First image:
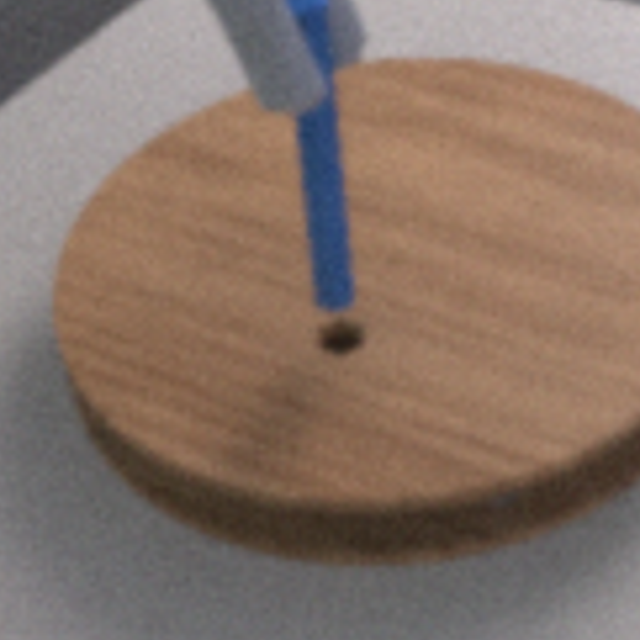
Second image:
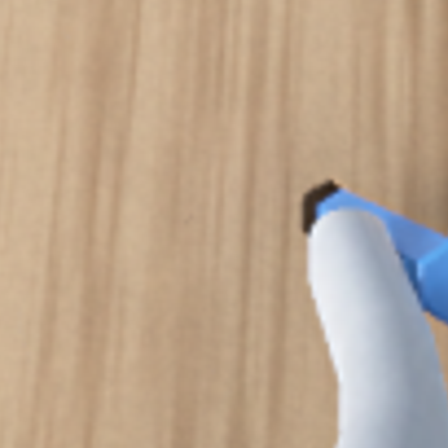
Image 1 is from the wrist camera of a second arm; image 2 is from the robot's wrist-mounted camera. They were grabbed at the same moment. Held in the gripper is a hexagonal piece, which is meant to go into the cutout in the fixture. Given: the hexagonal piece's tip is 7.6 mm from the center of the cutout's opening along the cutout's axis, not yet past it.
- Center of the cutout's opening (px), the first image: (339, 337)
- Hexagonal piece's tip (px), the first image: (335, 300)
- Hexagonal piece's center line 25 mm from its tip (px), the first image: (321, 169)
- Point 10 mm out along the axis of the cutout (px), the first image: (333, 289)
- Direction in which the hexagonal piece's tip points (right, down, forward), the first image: [0.03, 0.83, 0.56]
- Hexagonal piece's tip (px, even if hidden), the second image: (343, 220)
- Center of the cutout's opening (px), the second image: (331, 214)
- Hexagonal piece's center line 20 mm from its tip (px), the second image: (375, 239)
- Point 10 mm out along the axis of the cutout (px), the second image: (347, 223)
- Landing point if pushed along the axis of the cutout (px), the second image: (331, 213)
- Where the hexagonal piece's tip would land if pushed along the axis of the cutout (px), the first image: (340, 336)
